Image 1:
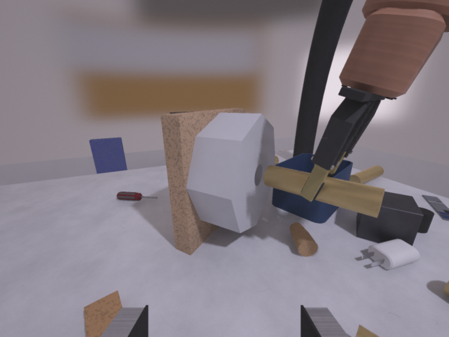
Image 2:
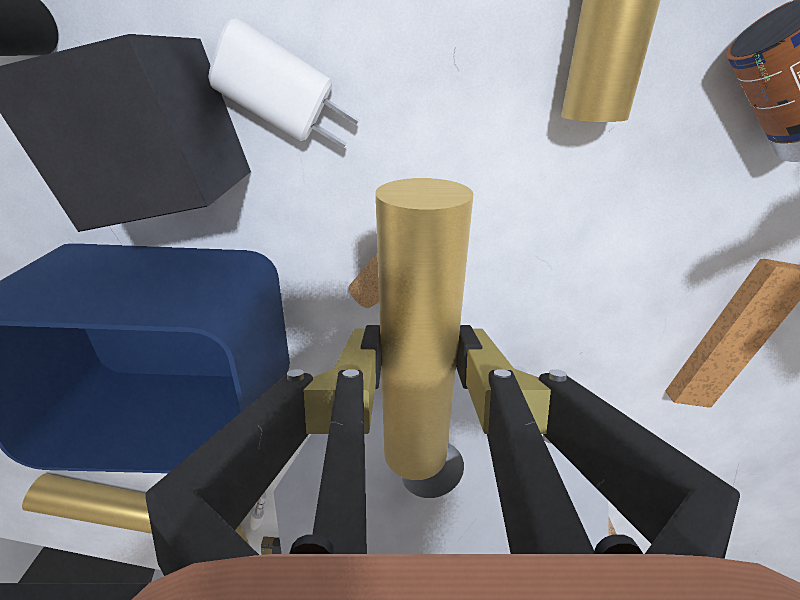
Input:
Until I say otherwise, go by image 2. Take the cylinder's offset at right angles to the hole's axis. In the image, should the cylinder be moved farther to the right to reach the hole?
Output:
Yes

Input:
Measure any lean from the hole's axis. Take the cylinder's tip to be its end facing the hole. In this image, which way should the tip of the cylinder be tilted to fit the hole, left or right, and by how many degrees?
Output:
Right, 12.8 degrees

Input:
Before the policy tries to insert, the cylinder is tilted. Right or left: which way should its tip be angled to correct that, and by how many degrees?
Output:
Right, 12.8 degrees

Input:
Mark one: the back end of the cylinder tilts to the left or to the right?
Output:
right

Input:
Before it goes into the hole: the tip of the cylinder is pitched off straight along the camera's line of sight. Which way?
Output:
Away from the lens

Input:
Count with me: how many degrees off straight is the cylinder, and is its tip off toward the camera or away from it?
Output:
4.3 degrees, away from the camera.
